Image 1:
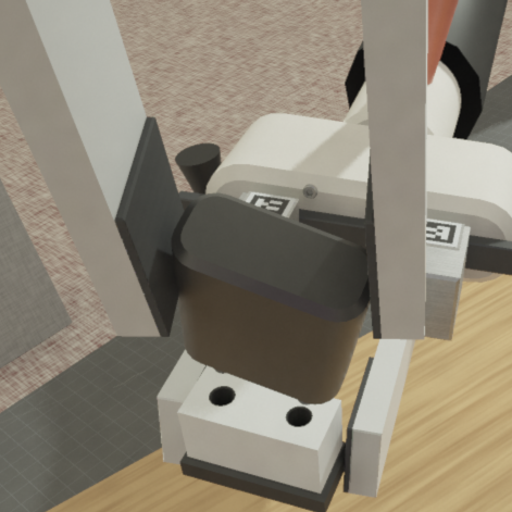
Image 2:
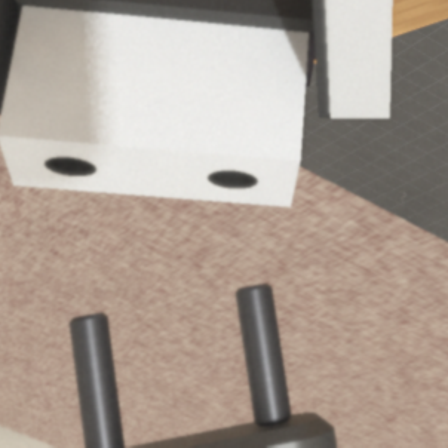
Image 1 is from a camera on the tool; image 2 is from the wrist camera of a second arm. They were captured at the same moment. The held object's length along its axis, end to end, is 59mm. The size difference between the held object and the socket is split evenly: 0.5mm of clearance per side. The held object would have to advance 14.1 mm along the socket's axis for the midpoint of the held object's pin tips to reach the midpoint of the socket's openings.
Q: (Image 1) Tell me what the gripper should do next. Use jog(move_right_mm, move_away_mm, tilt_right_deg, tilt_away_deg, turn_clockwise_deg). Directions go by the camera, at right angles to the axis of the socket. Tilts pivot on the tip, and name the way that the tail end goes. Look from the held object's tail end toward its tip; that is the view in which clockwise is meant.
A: jog(-1.7, 4.8, -4, 22, 1)

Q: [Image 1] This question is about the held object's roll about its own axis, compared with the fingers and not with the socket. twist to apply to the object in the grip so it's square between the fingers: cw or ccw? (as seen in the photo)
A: ccw

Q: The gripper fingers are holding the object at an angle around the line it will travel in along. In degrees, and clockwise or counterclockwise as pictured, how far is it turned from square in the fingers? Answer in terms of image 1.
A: 17 degrees, clockwise
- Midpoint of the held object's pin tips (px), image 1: (264, 380)
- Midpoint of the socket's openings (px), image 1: (260, 406)
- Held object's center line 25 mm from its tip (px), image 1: (269, 336)
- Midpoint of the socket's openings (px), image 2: (152, 173)
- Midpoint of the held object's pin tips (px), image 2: (171, 299)
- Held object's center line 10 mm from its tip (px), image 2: (183, 387)
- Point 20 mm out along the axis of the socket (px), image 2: (130, 340)
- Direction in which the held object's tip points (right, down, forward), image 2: [-0.17, -0.97, 0.16]
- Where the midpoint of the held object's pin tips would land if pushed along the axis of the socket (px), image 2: (184, 186)
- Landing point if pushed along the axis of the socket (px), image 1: (269, 421)
